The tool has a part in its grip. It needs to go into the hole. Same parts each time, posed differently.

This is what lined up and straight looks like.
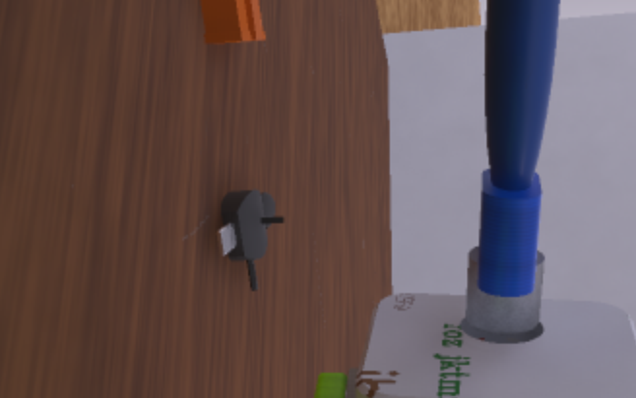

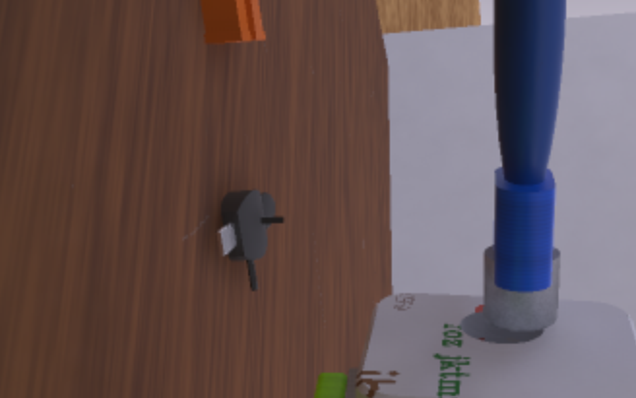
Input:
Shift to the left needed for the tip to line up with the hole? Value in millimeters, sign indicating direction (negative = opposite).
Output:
2.5

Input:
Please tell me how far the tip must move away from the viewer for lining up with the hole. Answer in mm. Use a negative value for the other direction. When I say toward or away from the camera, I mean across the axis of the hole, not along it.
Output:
0.3

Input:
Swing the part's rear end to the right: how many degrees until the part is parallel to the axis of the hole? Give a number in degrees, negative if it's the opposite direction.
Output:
2
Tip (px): (520, 318)
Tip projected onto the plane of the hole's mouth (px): (519, 328)

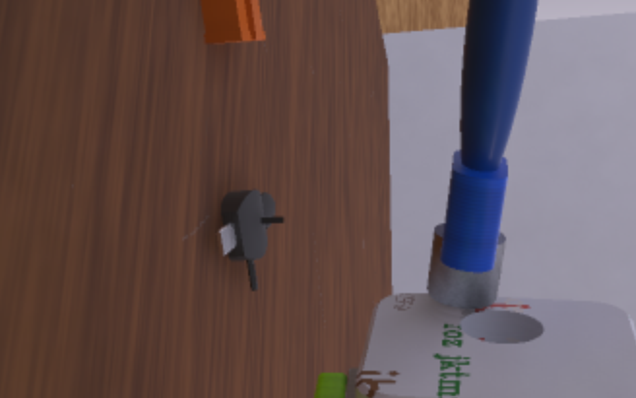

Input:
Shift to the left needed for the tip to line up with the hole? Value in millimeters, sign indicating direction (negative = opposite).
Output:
-6.1

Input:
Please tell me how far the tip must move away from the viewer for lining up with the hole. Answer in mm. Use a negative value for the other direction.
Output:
-8.2

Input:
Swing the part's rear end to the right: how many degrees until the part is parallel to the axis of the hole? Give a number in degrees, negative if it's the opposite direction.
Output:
-5
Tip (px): (461, 295)
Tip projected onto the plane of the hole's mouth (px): (461, 302)

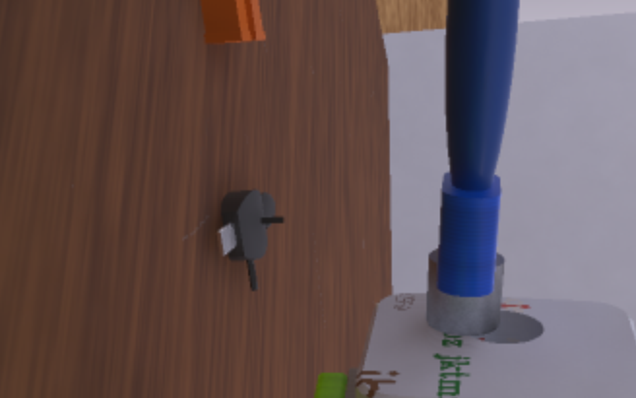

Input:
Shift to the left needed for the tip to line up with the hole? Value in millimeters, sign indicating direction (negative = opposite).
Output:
-5.6

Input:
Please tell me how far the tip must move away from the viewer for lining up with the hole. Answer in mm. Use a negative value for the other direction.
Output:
0.3

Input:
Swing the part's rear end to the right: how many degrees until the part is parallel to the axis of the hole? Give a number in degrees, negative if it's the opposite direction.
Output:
-1
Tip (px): (462, 322)
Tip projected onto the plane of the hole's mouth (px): (462, 325)

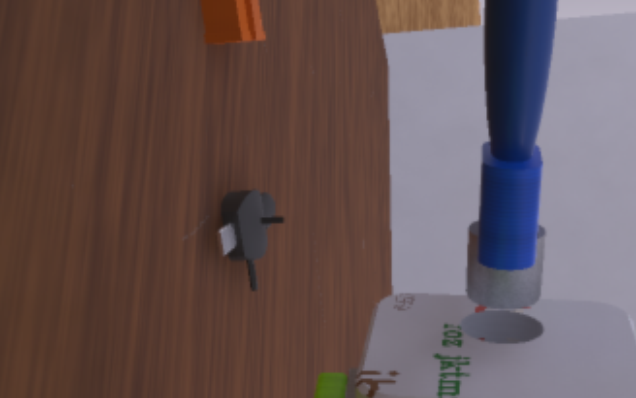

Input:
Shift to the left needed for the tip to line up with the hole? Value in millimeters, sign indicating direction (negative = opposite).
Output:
-0.1

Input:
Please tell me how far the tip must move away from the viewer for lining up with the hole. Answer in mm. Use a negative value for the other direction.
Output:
0.0

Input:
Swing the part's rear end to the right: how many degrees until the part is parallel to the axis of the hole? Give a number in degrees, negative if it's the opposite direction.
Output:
0
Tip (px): (503, 295)
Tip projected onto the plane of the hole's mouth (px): (501, 326)

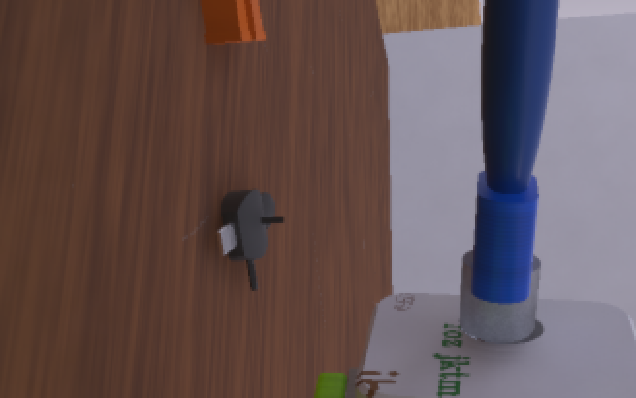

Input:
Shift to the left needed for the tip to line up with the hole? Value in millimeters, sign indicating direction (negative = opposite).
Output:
-0.7

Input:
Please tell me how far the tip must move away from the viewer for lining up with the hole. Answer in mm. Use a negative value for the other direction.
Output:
4.4

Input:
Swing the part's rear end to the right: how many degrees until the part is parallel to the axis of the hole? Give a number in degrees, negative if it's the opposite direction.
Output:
-1
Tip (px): (496, 326)
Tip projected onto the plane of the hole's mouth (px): (496, 338)

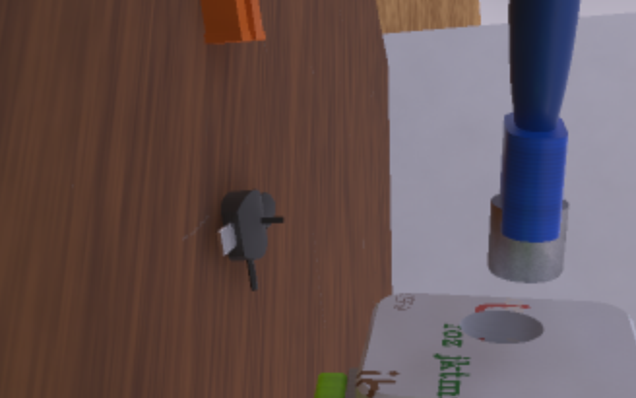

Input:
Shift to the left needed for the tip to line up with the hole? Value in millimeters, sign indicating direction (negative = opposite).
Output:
2.7

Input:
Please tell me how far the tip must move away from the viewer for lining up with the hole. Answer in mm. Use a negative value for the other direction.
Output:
-0.5

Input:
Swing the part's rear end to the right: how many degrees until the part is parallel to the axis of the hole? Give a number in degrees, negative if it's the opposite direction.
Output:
0
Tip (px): (525, 270)
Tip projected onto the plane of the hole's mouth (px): (520, 326)

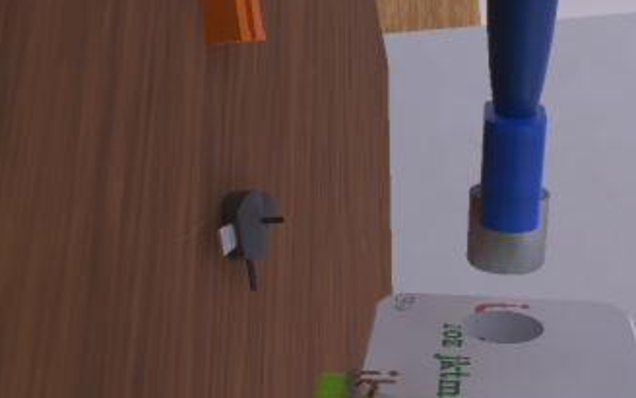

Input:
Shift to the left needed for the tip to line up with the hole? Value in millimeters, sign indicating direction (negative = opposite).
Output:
-0.1

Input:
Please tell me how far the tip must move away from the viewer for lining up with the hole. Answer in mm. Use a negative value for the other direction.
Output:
2.7

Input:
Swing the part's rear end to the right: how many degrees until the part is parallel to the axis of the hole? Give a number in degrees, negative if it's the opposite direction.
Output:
0
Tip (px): (505, 262)
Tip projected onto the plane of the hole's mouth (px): (500, 334)
